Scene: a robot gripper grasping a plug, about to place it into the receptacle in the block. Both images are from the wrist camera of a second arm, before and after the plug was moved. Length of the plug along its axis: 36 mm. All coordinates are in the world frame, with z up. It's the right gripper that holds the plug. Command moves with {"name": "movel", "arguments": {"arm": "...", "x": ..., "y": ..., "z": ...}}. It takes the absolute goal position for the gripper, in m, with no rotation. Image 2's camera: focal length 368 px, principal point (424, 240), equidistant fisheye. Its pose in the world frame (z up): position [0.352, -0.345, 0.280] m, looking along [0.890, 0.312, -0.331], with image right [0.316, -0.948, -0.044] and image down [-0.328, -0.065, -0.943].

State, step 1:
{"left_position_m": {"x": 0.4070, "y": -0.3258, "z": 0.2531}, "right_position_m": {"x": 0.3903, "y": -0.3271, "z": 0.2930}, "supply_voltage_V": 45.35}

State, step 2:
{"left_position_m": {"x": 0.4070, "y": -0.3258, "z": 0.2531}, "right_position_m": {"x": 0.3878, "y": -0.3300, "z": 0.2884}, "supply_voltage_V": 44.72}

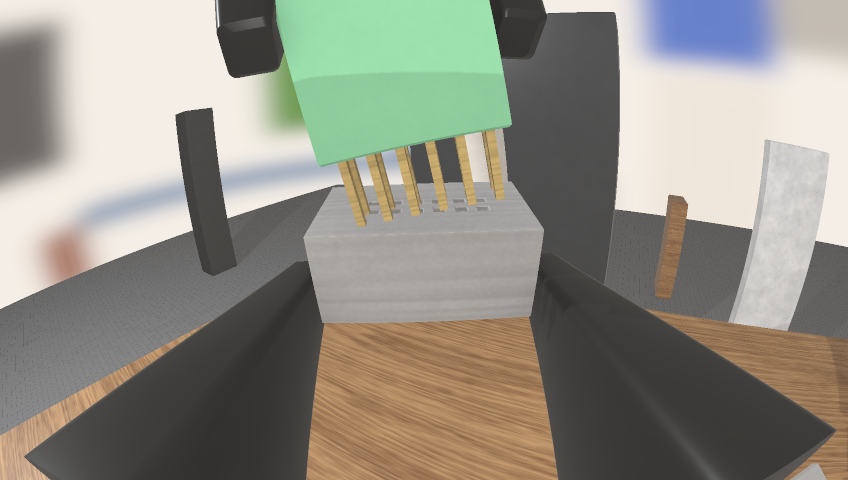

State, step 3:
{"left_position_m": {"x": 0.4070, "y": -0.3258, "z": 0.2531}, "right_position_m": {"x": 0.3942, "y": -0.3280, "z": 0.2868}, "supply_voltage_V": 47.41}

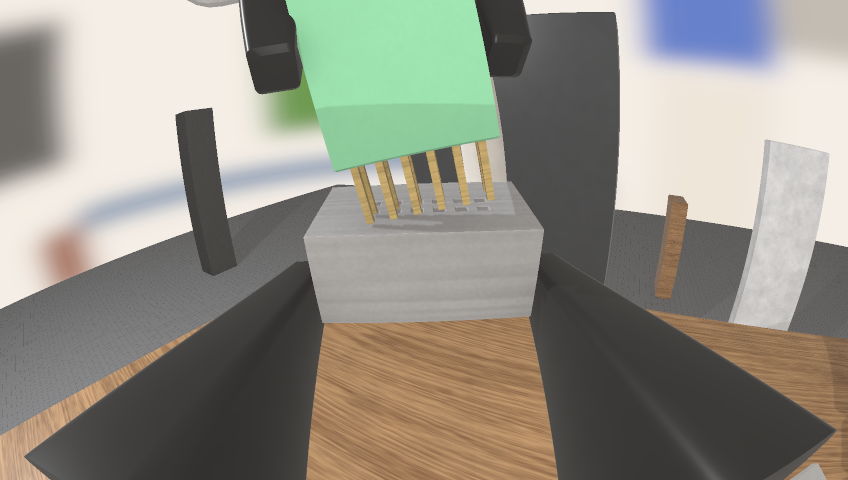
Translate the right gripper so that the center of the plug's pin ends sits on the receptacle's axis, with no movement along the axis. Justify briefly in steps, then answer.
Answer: Now at {"x": 0.3942, "y": -0.3280, "z": 0.2868}
Move by {"x": 0.0050, "y": 0.0019, "z": 0.0008}
x: 0.3942 + 0.0050 = 0.3992
y: -0.3280 + 0.0019 = -0.3261
z: 0.2868 + 0.0008 = 0.2876
Answer: {"name": "movel", "arguments": {"arm": "right", "x": 0.3992, "y": -0.3261, "z": 0.2876}}
